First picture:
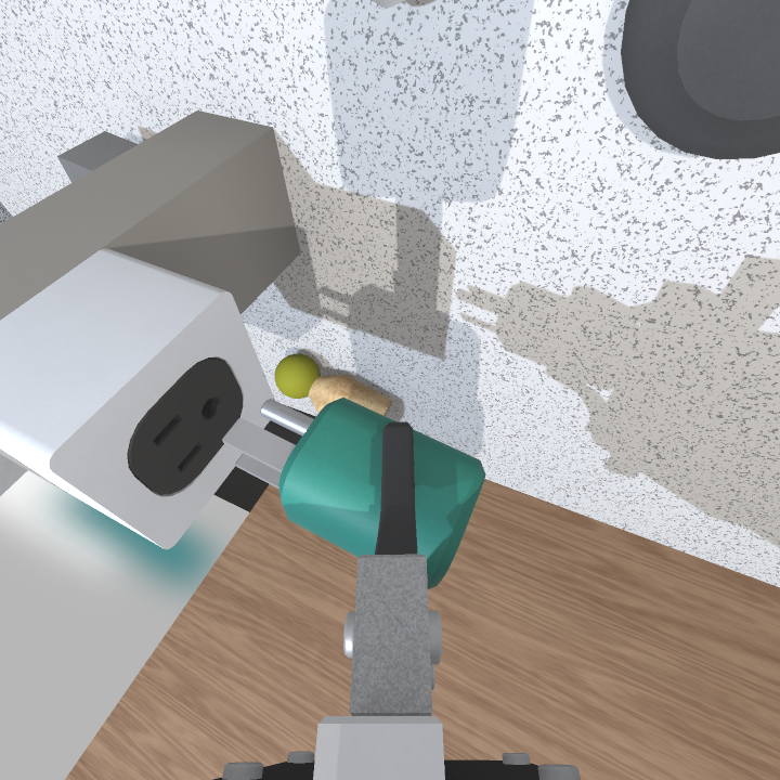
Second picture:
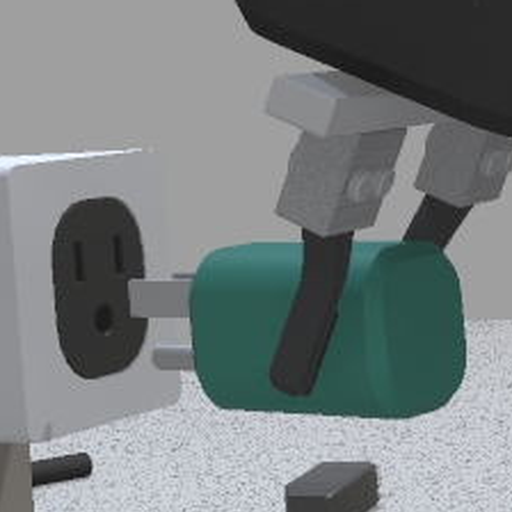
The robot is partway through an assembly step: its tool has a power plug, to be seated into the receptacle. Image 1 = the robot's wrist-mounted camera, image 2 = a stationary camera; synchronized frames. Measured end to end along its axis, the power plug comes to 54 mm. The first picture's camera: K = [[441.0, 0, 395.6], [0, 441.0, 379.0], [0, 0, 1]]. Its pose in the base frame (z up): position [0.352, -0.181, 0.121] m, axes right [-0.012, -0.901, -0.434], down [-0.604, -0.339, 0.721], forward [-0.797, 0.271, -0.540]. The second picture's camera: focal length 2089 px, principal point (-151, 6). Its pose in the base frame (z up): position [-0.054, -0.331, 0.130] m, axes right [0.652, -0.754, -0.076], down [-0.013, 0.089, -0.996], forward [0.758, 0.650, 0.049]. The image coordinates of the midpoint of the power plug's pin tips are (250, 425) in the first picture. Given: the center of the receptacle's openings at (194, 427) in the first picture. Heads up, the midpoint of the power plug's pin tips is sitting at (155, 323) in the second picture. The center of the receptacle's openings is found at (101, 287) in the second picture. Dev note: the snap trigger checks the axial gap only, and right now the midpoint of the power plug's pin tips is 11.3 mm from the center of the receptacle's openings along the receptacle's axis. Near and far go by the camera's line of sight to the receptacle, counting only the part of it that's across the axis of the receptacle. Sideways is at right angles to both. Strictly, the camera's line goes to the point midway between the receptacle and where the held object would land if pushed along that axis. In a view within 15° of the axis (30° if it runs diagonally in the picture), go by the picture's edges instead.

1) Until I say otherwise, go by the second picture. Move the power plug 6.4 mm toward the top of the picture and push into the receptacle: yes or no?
No. Tilt the power plug's back end 5.3° to the far side, pivoting on its leading end. Then make that move, and push it straight in.
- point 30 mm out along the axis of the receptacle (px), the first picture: (301, 477)
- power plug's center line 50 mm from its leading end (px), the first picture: (442, 521)
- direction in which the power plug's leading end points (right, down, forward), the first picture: [-0.90, -0.40, 0.20]
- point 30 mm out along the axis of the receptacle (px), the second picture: (246, 286)
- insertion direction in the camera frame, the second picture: [-0.75, 0.09, 0.65]
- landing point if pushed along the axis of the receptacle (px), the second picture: (102, 322)
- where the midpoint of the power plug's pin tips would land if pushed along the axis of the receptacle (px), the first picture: (213, 408)
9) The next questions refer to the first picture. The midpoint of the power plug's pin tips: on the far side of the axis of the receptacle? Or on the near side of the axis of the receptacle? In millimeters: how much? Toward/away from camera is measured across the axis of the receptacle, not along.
far side, 2.7 mm
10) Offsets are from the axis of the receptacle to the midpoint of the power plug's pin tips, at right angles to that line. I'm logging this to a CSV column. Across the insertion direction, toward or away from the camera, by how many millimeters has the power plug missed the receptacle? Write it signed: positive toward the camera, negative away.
-2.7
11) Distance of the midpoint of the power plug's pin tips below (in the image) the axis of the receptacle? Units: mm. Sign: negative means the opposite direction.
-5.8
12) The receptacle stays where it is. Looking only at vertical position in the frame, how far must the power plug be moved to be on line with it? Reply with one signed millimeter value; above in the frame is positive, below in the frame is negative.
-5.8 mm
